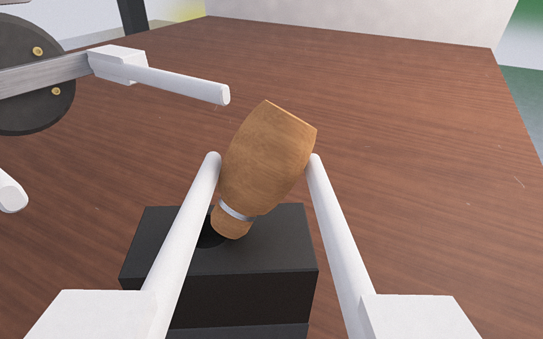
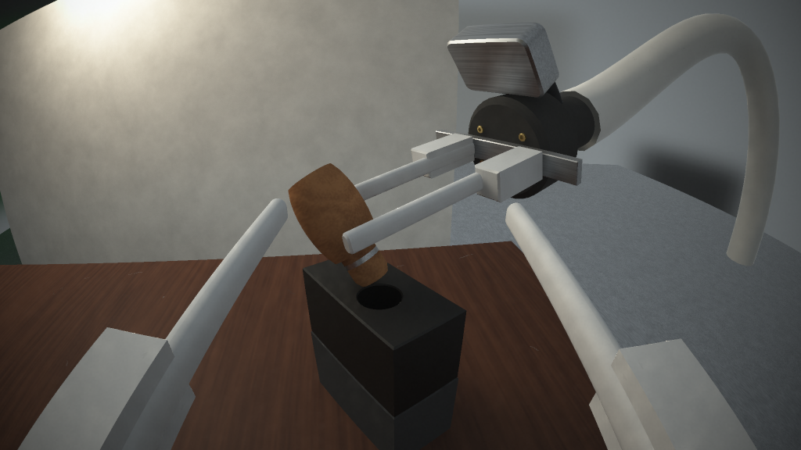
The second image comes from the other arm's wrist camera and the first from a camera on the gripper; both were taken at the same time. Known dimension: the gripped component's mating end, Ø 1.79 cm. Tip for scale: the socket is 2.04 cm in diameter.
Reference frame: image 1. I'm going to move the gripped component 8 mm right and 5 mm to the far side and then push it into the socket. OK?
No. That move goes the wrong way. Tilt the gripped component's upper end 32 degrees left and 14 degrees to the near side, pivoting on its leading end. Shift the gripped component 8 mm left and 5 mm to the far side. Then push it straight in.
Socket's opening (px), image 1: (207, 229)
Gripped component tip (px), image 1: (225, 228)
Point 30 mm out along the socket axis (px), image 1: (200, 177)
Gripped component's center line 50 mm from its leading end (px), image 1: (283, 128)
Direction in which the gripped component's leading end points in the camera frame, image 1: [-0.49, 0.84, 0.24]
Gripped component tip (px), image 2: (374, 277)
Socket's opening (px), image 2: (379, 296)
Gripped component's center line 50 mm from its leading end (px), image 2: (316, 188)
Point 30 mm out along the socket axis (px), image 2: (378, 236)
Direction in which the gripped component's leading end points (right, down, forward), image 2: [0.53, 0.84, 0.13]
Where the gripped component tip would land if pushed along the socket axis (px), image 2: (375, 285)
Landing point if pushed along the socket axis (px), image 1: (226, 234)

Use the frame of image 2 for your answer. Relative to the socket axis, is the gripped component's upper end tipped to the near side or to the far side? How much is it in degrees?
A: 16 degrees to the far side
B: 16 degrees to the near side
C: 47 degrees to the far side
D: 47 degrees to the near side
A

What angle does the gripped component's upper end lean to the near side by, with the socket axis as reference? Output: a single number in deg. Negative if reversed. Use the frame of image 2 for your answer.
-16
